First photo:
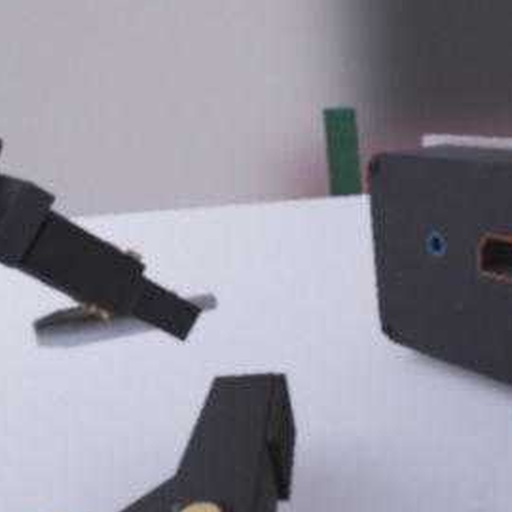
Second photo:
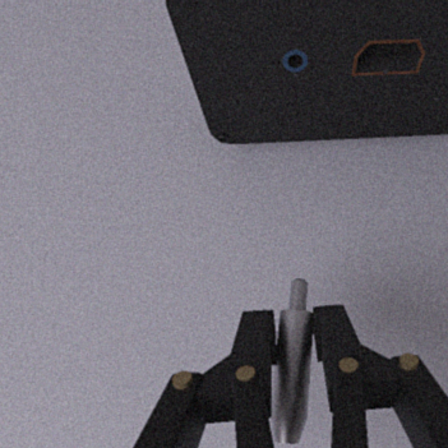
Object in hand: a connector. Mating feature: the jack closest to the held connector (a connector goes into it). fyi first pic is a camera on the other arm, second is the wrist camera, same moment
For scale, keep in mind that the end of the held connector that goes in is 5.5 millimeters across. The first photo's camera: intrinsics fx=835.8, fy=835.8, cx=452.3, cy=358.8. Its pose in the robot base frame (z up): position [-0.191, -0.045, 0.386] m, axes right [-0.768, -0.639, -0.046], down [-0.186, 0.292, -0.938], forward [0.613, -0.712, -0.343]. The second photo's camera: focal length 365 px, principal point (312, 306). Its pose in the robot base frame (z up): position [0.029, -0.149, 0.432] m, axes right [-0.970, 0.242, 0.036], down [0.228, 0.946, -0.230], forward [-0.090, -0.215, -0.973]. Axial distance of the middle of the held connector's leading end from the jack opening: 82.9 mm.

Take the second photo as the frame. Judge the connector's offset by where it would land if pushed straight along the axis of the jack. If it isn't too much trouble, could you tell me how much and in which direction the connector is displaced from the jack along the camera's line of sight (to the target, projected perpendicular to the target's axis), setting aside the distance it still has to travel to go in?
3.0 mm away from the camera
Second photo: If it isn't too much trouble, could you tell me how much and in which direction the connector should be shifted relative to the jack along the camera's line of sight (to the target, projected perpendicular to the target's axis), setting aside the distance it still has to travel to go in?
3.0 mm toward the camera
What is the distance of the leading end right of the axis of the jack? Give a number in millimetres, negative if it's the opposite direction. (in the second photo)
-4.6
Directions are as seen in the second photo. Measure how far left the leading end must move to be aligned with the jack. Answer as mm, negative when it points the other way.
-4.6
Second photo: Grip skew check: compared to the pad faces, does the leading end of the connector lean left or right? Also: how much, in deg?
right, 9°
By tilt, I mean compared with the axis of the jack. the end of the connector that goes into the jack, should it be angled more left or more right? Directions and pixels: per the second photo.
left
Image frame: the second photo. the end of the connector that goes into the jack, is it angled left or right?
right
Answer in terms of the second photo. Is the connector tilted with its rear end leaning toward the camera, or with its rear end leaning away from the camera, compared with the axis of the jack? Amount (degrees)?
toward, 1°
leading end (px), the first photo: (215, 301)
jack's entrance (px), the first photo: (436, 244)
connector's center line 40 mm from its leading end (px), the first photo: (72, 327)
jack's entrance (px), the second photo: (295, 61)
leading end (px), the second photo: (299, 280)
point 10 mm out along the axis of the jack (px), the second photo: (297, 83)
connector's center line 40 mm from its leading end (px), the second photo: (289, 408)
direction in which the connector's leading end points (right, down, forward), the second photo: [0.07, -0.97, 0.24]
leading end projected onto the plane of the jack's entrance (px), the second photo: (283, 69)
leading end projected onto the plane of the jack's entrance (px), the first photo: (428, 251)
